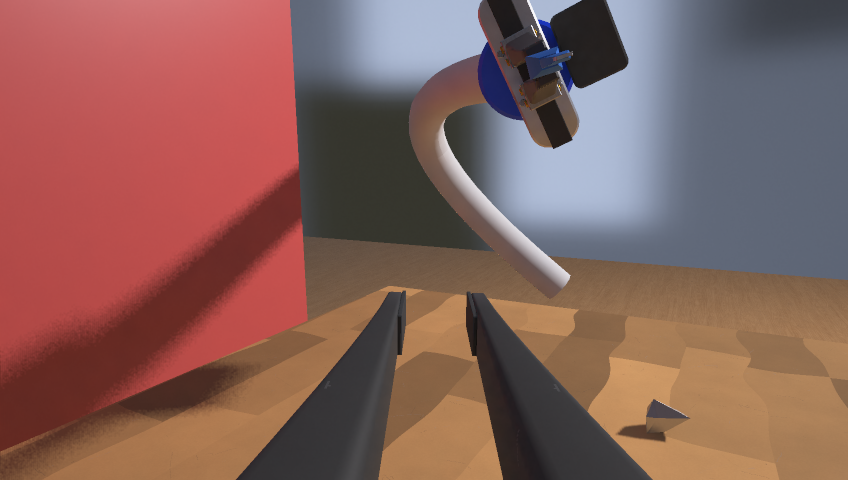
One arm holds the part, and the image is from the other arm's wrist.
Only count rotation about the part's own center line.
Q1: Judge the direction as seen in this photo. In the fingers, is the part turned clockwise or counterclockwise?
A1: clockwise
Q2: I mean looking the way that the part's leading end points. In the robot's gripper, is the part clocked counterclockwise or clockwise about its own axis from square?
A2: counterclockwise
